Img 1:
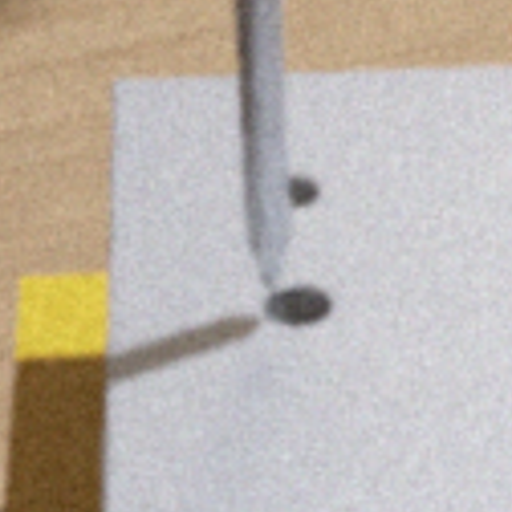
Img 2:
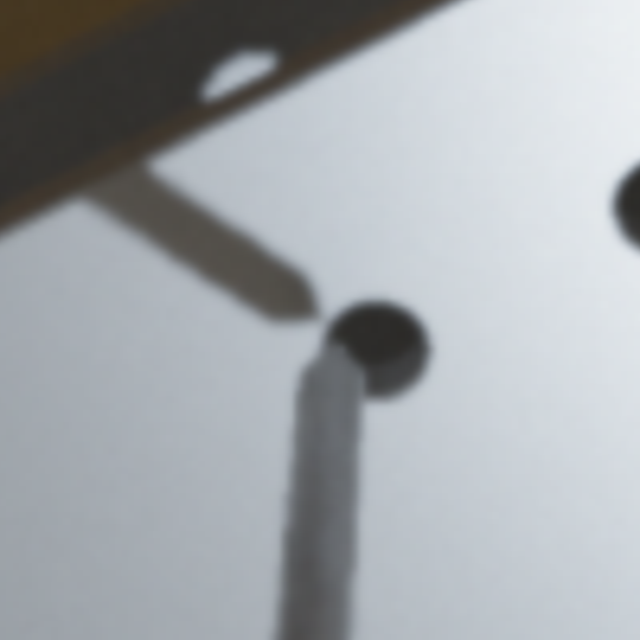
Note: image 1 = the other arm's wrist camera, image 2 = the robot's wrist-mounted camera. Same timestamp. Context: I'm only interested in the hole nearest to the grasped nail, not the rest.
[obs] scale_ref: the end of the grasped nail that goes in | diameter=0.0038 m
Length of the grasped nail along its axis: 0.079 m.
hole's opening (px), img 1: [297, 304]
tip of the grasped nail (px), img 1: [270, 292]
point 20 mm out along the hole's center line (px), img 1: [294, 109]
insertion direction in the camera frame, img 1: [-0.05, 0.85, 0.53]
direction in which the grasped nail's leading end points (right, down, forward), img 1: [-0.04, 0.83, 0.55]
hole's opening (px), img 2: [375, 351]
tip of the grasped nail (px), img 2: [333, 345]
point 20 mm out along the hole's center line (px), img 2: [381, 501]
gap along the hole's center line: 2.5 mm
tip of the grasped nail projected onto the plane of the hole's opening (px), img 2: [333, 329]
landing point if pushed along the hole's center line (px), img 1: [271, 315]

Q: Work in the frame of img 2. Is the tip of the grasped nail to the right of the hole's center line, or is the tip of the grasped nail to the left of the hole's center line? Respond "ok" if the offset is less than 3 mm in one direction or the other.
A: ok

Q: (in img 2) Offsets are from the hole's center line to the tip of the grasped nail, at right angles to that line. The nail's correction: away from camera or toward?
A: Away from the camera.

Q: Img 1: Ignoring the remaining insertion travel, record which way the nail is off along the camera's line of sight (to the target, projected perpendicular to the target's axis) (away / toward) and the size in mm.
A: Toward, 1.6 mm

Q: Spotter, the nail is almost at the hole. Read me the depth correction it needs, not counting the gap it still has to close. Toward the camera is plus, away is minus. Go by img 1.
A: -1.6 mm
